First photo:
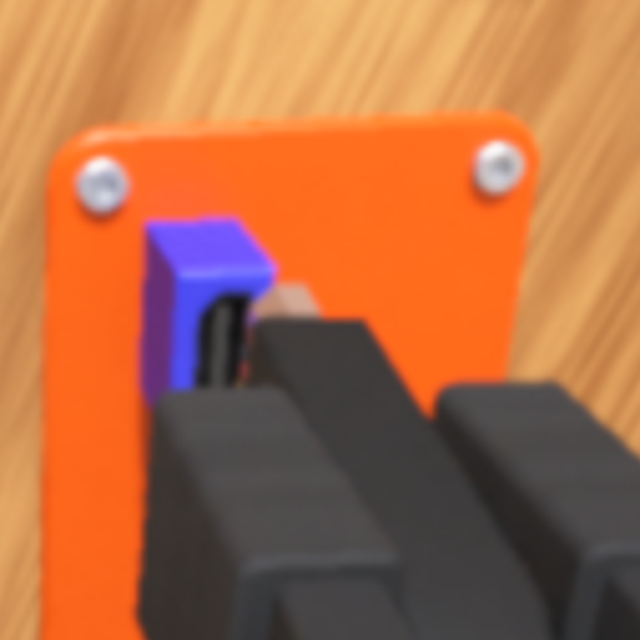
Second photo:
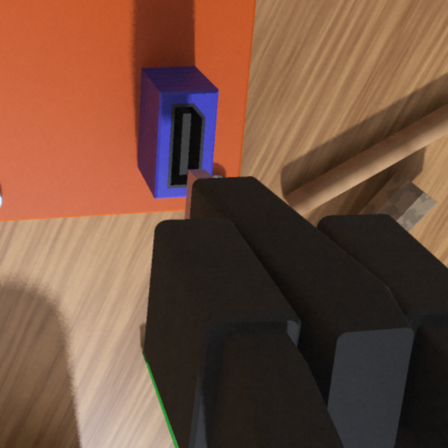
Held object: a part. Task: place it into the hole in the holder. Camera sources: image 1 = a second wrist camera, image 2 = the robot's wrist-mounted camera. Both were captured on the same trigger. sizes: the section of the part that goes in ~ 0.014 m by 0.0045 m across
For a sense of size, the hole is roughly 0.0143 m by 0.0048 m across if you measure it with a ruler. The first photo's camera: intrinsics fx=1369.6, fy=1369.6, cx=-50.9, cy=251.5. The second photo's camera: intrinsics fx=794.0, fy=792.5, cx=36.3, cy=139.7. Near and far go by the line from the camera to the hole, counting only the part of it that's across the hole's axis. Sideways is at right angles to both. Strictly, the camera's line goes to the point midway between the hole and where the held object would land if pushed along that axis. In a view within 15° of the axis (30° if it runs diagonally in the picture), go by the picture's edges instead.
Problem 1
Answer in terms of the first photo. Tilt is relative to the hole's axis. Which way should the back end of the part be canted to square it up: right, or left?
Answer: It should be canted right.
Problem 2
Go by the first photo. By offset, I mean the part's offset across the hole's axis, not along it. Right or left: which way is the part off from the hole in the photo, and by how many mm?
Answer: Right, 4.2 mm
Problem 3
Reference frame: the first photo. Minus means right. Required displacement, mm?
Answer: 4.2 mm
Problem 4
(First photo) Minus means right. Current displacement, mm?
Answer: -4.2 mm
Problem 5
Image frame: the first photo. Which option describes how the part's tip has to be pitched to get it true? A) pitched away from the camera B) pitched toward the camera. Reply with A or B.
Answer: A
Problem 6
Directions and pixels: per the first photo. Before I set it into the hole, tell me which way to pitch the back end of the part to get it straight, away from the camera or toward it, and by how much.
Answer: Toward the camera by 2.0°
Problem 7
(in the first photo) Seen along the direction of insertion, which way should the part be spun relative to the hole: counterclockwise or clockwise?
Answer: It should be spun counterclockwise.
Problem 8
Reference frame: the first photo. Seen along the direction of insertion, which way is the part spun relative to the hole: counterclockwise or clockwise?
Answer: It's spun clockwise.
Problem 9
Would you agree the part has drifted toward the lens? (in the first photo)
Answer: Yes
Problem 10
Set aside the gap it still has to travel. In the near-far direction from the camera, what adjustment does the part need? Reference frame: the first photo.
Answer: Move it farther from the camera.
